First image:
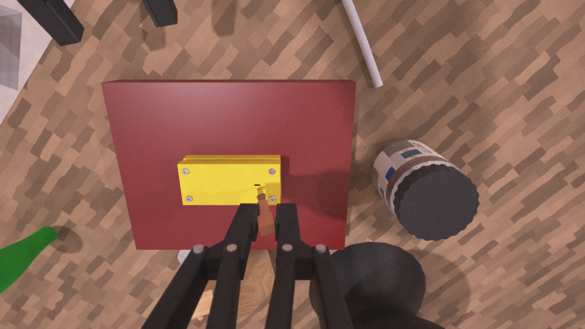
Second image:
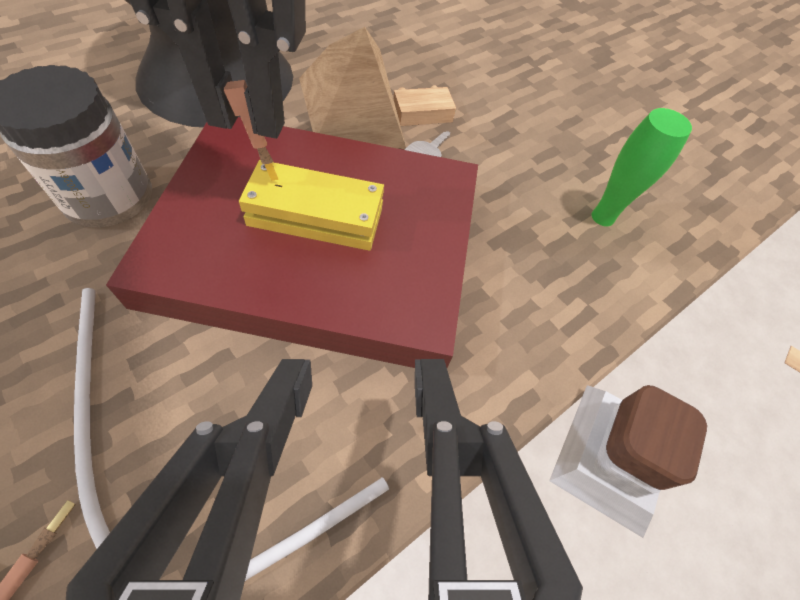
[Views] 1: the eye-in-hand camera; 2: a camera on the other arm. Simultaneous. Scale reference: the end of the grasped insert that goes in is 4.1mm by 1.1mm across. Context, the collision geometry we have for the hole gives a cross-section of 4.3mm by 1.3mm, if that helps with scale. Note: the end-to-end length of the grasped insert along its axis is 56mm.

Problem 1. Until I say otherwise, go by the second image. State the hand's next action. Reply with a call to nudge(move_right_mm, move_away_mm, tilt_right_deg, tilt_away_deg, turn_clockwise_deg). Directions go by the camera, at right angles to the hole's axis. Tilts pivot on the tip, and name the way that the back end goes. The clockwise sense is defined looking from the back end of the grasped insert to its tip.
nudge(1.3, -2.1, 10, -4, 14)

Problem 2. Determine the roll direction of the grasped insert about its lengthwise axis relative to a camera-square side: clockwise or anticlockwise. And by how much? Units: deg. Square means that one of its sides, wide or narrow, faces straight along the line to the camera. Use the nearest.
Can't tell exactly from this view: somewhere between 36 deg clockwise and 6 deg anticlockwise. A closer look or another angle would help.

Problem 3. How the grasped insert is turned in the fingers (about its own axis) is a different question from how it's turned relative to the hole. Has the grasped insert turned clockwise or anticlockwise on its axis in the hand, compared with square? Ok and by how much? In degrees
Hard to tell from this view: probably between 22 deg clockwise and 21 deg anticlockwise. I'd look again from closer, or from another side.
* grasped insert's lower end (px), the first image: (259, 188)
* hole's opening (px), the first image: (257, 185)
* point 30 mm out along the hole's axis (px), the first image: (251, 204)
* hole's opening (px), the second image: (278, 185)
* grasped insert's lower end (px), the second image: (274, 179)
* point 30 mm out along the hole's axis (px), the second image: (270, 142)
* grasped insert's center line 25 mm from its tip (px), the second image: (258, 142)
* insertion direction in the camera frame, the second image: [-0.09, 0.51, 0.86]
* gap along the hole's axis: 3 mm
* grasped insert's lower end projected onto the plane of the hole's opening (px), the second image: (275, 183)
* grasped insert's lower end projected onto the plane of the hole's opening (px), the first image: (260, 186)

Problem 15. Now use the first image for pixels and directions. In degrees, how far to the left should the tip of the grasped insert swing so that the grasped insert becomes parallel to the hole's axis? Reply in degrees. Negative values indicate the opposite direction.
-10
